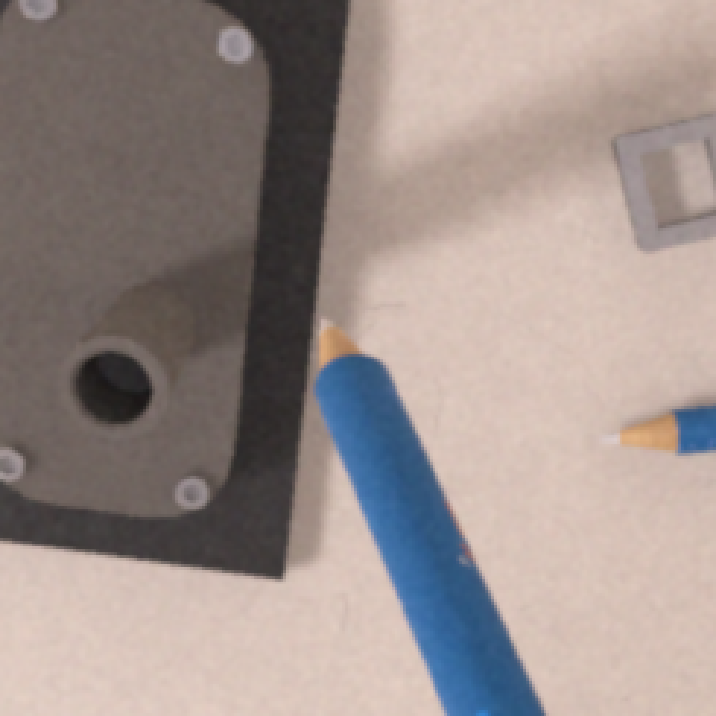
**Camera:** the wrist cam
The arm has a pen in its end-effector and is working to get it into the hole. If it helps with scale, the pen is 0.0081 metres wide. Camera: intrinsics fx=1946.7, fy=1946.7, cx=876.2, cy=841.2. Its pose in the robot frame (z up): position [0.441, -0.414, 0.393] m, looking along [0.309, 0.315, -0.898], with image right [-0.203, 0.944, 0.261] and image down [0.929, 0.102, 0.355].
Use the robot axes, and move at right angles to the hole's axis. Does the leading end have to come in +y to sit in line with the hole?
no
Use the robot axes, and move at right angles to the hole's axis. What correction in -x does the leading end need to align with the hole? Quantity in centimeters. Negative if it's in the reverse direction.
-1.7
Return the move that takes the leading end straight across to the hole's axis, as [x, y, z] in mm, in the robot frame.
[17.4, -23.6, 0.0]
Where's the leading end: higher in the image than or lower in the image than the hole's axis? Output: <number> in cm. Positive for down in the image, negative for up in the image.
-1.2
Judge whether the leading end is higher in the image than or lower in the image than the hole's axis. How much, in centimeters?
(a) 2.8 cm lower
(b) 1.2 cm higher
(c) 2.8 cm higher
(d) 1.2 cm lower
b
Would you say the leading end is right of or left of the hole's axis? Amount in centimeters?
right, 2.7 cm
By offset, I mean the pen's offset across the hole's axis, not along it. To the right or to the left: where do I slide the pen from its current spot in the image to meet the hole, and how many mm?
To the left, 27 mm
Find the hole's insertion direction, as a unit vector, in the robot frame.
[0.00, 0.00, -1.00]
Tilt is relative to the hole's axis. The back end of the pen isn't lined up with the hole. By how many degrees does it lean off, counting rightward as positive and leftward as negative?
+10°
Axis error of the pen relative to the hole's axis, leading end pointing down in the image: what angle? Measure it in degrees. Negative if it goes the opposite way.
-24
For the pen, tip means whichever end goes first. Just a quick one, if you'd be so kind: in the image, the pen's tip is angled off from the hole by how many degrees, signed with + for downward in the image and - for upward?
-24°
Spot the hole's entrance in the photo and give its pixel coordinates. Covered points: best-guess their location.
(114, 388)
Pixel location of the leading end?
(324, 320)
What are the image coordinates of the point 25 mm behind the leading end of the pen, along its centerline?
(380, 449)
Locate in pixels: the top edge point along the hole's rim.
(108, 351)
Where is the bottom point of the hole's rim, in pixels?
(119, 424)
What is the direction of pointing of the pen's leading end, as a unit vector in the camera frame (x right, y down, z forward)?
[-0.40, -0.68, 0.61]
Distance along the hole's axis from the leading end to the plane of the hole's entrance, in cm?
Hard to tell when looking along the axis: roughly 3.5 to 6.4 cm. A side view would help.
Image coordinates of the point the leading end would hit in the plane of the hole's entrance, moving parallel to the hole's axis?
(322, 284)
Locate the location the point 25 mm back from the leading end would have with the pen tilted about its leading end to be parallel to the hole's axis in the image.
(326, 350)
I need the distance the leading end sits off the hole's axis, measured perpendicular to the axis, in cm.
2.9 cm
